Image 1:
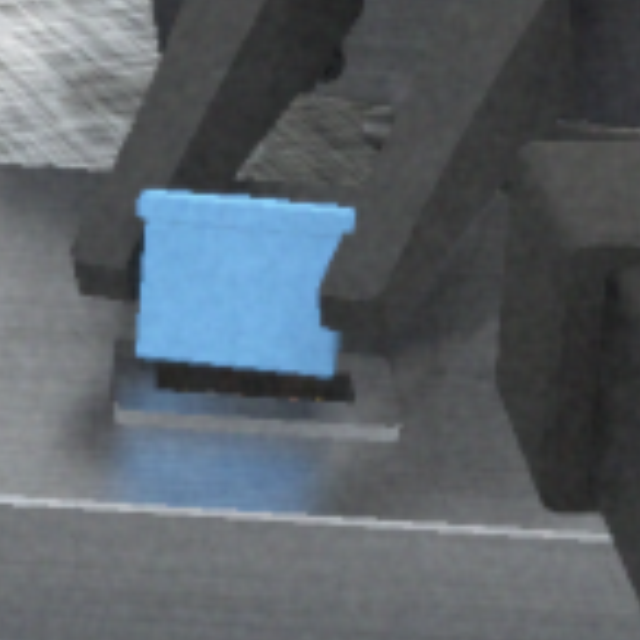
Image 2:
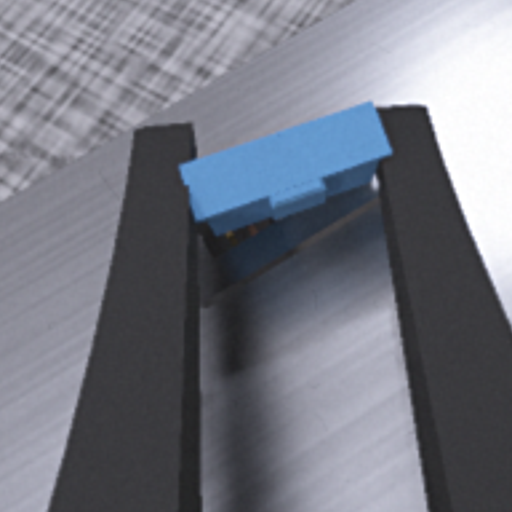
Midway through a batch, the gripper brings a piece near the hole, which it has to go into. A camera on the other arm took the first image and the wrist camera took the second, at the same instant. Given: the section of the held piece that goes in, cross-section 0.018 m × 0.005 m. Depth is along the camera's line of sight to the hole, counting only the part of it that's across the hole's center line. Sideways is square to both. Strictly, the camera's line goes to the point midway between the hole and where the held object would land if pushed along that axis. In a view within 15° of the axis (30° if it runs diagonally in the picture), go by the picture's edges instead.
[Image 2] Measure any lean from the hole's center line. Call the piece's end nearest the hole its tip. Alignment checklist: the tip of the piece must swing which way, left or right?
right

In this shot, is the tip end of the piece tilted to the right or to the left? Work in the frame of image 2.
It's tilted to the left.

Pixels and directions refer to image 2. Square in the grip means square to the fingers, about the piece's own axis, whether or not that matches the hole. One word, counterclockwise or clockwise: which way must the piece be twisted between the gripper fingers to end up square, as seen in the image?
clockwise

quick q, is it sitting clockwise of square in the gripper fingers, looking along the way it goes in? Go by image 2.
no

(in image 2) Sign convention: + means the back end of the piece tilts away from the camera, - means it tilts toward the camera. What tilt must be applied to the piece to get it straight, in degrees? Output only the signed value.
+20

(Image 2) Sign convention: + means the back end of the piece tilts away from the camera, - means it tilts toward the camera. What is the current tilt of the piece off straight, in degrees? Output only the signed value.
-20

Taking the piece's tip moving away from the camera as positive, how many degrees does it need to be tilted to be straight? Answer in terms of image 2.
-20°

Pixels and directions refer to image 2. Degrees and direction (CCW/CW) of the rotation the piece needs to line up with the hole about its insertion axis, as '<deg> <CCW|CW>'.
12 CCW

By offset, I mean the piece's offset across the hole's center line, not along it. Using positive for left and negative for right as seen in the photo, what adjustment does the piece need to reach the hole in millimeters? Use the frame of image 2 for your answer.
+1.8 mm

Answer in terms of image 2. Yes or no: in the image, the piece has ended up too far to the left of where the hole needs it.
No

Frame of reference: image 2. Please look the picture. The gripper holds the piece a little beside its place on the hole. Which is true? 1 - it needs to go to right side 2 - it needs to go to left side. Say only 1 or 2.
2
